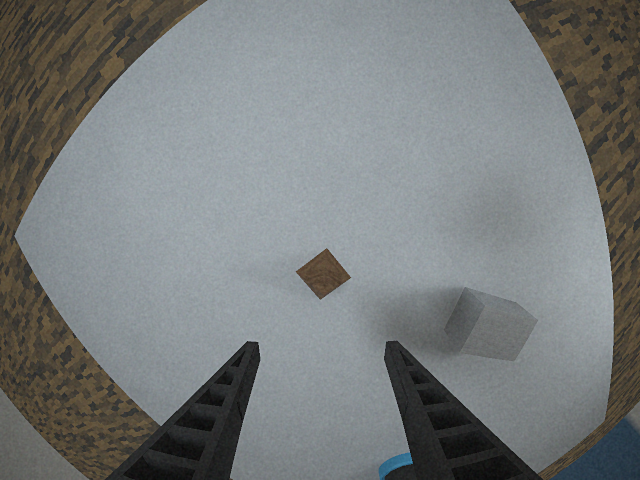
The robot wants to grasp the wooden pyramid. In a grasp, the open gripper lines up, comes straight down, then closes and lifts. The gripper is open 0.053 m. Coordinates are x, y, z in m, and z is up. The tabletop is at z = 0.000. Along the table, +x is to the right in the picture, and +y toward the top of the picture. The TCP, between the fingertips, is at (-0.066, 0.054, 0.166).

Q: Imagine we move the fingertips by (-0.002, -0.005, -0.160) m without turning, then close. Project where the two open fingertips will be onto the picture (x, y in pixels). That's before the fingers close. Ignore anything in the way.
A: (290, 251) and (347, 251)

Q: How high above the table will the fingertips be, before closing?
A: 0.006 m

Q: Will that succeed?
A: No

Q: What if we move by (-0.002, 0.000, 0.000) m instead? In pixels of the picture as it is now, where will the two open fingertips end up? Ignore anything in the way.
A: (255, 350) and (381, 350)

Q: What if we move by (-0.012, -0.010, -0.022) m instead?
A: (246, 339) and (350, 341)
